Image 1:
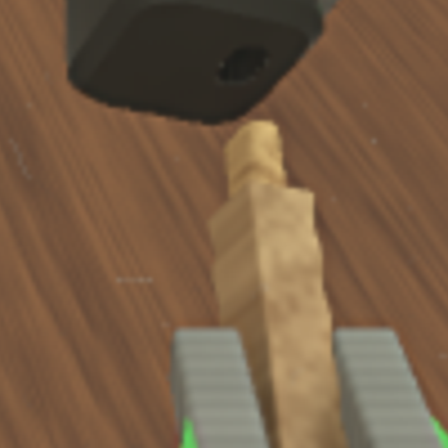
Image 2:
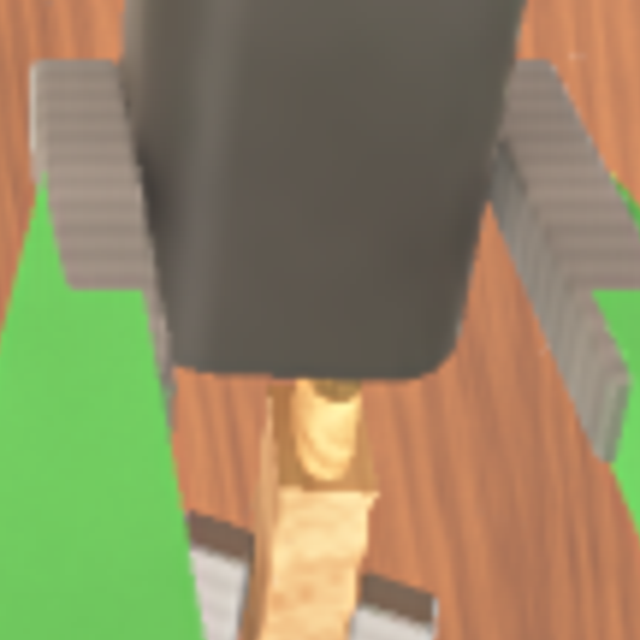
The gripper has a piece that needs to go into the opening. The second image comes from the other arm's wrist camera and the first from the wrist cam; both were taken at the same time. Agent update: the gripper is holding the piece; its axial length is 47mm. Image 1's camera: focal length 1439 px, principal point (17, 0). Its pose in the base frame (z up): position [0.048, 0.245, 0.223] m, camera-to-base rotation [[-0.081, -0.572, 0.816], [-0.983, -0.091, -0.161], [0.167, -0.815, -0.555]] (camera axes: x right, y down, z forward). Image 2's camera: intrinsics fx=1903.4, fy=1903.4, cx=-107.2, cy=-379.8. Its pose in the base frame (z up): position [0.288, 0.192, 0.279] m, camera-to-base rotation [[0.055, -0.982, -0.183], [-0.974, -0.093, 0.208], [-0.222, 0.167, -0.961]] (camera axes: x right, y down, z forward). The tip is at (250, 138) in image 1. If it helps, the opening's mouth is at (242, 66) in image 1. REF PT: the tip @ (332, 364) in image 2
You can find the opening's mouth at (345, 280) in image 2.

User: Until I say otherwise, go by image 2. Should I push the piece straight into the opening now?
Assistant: Yes. It's lined up and straight, so slide it straight in.
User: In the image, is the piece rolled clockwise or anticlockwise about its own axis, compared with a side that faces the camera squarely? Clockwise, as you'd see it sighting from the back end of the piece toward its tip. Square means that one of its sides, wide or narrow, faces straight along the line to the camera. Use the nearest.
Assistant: Clockwise
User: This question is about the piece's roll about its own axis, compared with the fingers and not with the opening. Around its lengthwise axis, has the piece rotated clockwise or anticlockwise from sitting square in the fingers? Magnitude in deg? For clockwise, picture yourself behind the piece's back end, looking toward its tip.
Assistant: Clockwise, 19°
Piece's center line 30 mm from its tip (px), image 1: (277, 357)
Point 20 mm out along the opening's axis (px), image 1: (258, 197)
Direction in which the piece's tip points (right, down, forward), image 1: [-0.01, -0.80, 0.59]
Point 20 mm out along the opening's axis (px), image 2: (322, 426)
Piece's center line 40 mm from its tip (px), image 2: (291, 626)
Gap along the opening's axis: 11.3 mm
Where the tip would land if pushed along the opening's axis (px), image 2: (345, 280)
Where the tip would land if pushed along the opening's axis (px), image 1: (242, 66)
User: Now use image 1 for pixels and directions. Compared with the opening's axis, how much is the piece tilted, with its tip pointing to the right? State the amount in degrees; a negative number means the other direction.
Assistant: 0
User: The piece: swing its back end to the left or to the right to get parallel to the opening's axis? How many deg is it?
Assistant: 0°
